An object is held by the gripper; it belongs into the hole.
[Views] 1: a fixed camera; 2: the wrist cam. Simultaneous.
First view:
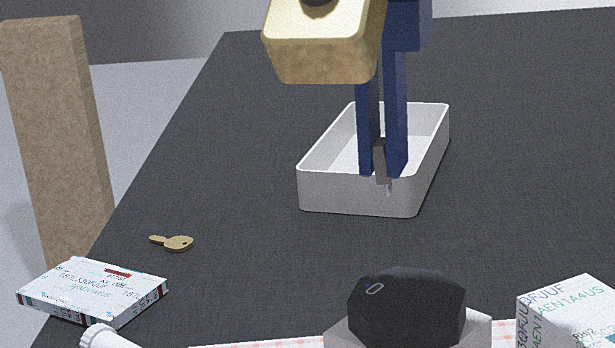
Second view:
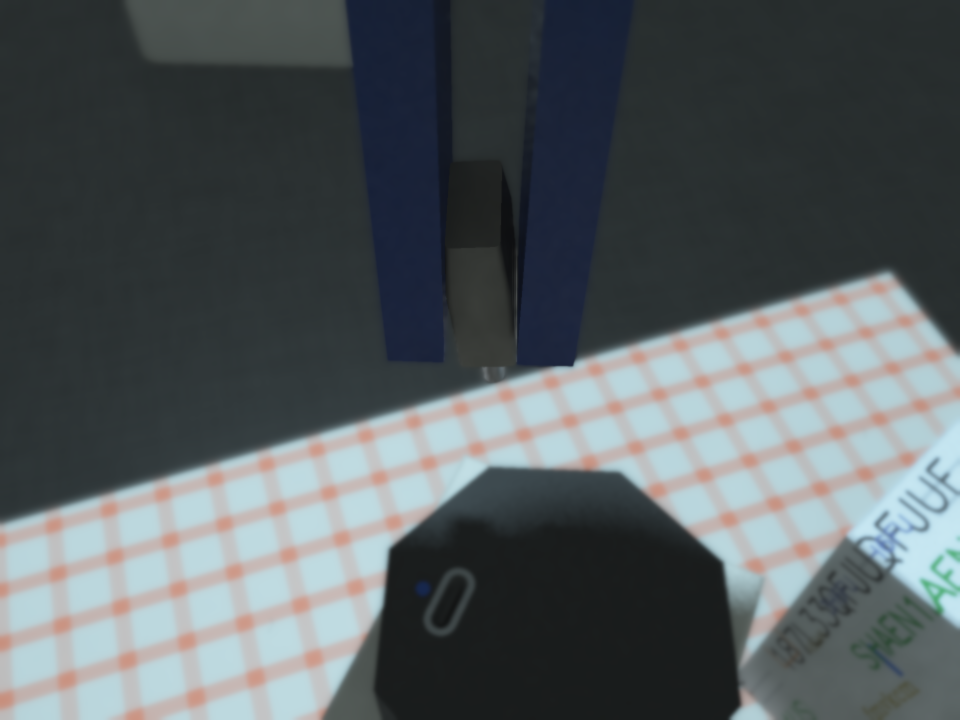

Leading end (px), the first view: [388, 192]
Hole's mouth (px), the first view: [374, 288]
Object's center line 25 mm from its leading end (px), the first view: [380, 141]
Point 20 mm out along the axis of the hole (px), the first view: [372, 250]
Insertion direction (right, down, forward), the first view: [0.08, 0.92, 0.39]
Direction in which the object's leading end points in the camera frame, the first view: [0.19, 0.90, 0.40]
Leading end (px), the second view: [494, 353]
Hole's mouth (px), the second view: [449, 601]
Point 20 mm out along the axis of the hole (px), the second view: [447, 542]
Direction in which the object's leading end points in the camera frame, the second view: [0.09, 0.54, 0.84]
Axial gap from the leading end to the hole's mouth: 43.6 mm
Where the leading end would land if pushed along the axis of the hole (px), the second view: [487, 522]
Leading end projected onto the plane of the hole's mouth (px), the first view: [392, 276]

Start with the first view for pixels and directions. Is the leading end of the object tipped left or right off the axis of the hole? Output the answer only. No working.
Right

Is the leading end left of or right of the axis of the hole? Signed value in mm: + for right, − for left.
8.3

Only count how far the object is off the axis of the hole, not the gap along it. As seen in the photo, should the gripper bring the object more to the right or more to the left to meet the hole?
It should bring it more to the left.

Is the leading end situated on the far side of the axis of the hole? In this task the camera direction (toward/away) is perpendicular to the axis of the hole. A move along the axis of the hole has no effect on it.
Yes

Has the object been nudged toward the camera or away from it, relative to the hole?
Away from it

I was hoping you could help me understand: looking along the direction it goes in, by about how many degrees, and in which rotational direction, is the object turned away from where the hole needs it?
23° counterclockwise

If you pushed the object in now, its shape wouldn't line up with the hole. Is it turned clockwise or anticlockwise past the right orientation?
It's turned anticlockwise past it.

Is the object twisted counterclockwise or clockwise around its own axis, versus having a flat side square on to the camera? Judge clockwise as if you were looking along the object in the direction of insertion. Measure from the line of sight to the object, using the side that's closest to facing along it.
Clockwise

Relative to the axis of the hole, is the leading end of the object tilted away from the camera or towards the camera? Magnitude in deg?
Away, 2 deg

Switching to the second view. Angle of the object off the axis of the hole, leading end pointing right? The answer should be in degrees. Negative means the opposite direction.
6

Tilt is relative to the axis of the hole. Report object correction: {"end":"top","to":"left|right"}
{"end":"top","to":"right"}

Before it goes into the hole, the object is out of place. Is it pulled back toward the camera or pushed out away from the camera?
Pushed out

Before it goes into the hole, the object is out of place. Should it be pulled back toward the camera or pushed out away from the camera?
Pulled back

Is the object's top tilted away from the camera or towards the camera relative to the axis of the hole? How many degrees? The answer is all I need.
Towards, 3 deg

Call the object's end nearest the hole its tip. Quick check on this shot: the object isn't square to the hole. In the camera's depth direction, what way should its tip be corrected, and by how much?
Toward the camera, 3°
